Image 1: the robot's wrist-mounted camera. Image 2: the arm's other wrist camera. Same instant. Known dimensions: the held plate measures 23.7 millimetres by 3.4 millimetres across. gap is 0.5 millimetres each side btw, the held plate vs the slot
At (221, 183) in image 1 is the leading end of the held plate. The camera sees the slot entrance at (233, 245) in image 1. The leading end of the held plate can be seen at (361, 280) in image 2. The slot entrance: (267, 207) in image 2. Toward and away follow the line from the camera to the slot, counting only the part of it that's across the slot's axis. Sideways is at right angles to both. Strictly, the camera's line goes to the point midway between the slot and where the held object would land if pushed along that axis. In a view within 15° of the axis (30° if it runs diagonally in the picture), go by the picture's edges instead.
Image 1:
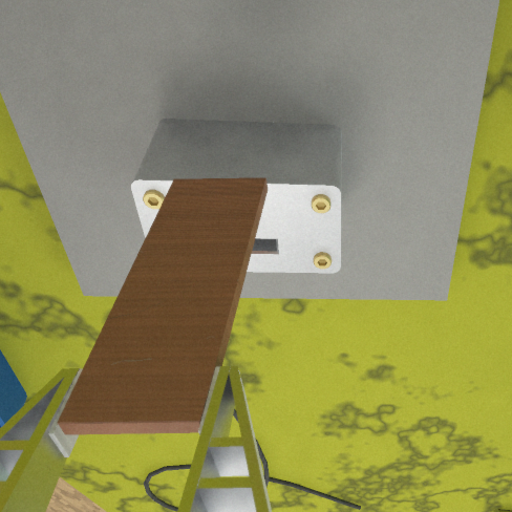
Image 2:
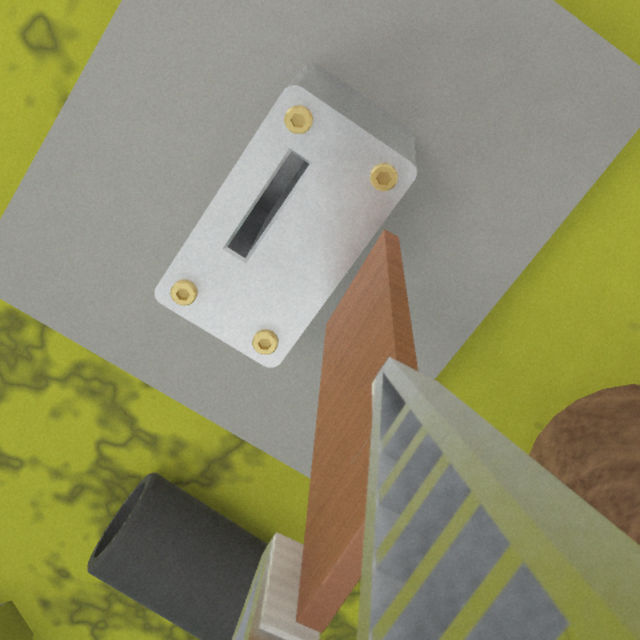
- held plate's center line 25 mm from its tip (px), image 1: (200, 241)
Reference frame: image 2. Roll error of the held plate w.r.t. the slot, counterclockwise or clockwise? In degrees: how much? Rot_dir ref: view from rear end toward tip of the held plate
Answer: 4.4 degrees counterclockwise
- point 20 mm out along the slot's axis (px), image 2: (249, 240)
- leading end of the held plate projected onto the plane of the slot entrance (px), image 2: (362, 271)
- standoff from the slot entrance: 4.8 mm
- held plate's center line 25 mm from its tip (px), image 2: (361, 334)
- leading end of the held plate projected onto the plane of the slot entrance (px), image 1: (224, 173)
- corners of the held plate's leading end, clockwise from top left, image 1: (173, 178), (266, 177), (268, 188), (177, 190)
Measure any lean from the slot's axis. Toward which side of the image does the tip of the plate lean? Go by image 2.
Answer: Left
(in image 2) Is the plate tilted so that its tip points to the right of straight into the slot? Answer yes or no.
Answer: no
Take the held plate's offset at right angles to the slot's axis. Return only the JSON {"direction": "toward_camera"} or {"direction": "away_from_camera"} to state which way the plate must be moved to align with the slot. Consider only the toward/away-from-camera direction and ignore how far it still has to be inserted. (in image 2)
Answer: {"direction": "toward_camera"}
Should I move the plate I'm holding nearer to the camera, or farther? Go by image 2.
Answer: I should move it nearer.
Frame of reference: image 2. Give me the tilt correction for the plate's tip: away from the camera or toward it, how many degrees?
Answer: Toward the camera, 2.1°
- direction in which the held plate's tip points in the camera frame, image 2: [-0.03, -0.30, 0.95]
